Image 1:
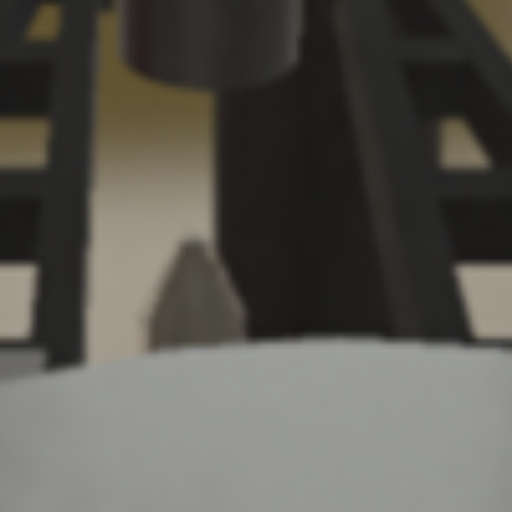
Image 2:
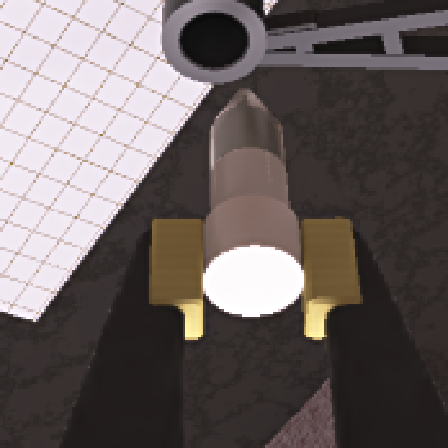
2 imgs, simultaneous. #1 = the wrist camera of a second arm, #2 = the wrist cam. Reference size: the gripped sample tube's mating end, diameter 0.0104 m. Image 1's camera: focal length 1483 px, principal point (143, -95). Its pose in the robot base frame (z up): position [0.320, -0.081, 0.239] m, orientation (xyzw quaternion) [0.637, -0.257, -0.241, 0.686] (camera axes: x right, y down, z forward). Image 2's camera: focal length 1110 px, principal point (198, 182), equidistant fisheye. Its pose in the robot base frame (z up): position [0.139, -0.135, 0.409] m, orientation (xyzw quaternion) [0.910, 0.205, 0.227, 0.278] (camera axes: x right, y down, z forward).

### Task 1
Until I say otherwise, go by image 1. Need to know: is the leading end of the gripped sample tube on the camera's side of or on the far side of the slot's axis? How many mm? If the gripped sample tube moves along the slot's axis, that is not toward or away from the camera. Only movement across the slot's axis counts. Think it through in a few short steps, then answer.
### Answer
Image 1: tip at (193, 237), slot at (207, 48)
Image 2: tip at (244, 95), slot at (214, 41)
Let g be the gap along the axis, d the offset away from image 1's camera, and s the offset to the right in image 1
s ≈ -1.0 mm
In image 1 it looks 18.3 mm out along the axis: 0.9 g - 0.44 d = 18.3
In image 2 it looks 4.4 mm across the axis (right is positive): -0.95 d + 0.32 s = 4.4
Solving: g = 17.9 mm, d = -5.0 mm
Answer: Camera's side, 5.0 mm
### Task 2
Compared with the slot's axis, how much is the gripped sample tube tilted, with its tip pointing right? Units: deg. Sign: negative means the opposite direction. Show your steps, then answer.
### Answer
Tip at (193, 237)
10 mm back along its center line: (192, 322)
If it were straight, that would be at (192, 322)
The difference has a component of 0.3 px left
At about 10.0 px/mm, that's 0.3 / 10.0 = 0.0 mm
Its rear end leans asin(0.0 / 10) = 0° that way
Answer: 0
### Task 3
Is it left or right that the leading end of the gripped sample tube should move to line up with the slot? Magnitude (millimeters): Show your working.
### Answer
Tip at (193, 237), slot at (207, 48)
Gap along the axis ≈ 18.0 mm
Pushed straight in, it lands at (195, 72)
Its miss has a component of 11.1 px left
Scale that way ≈ 10.55 px/mm
Offset = 11.1 / 10.55 = 1.1 mm
Answer: Right, 1.1 mm
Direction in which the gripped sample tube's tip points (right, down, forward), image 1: [0.00, -0.94, -0.35]
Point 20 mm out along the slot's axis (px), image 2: (215, 117)
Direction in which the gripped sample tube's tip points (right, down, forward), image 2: [0.00, -0.66, 0.75]
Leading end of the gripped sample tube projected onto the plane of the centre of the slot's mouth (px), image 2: (240, 28)
